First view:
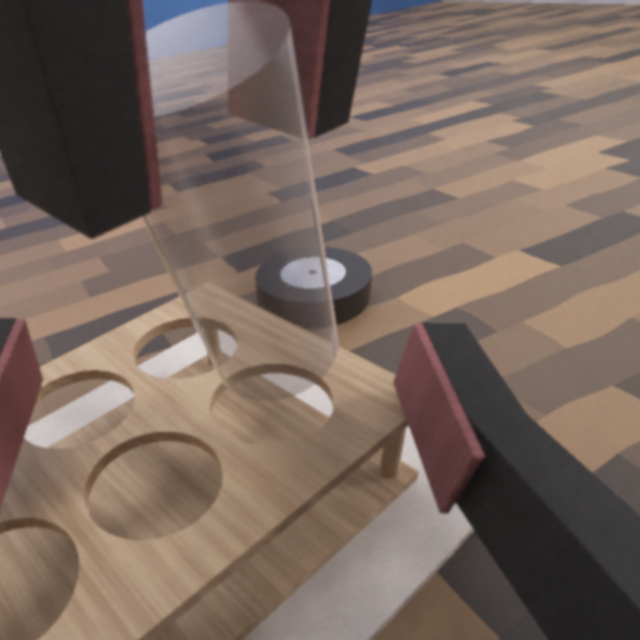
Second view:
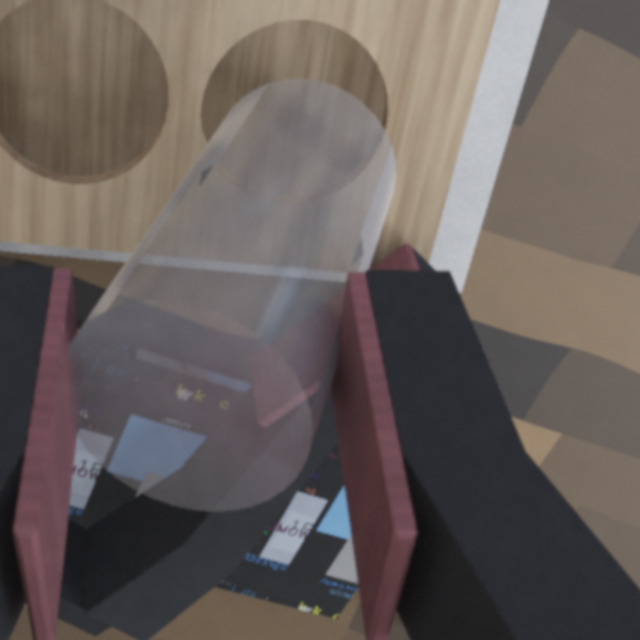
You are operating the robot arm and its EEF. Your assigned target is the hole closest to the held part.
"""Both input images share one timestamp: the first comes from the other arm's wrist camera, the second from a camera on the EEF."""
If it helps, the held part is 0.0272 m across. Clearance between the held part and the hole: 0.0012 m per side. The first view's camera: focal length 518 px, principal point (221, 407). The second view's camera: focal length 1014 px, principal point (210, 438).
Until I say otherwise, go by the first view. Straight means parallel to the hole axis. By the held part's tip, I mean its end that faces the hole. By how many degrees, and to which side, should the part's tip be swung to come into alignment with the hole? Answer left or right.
10 degrees, left
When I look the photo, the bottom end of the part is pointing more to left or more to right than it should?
right
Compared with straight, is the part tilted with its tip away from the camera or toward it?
It's tilted with its tip away from the camera.
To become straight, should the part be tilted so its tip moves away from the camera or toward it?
It should be tilted so its tip moves toward the camera.
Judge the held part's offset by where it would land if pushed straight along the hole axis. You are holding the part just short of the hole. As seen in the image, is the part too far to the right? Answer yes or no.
Yes
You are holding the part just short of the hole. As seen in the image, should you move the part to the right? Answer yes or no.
No
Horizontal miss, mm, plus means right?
1.7 mm
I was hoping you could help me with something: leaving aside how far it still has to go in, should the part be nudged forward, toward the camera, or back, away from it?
back
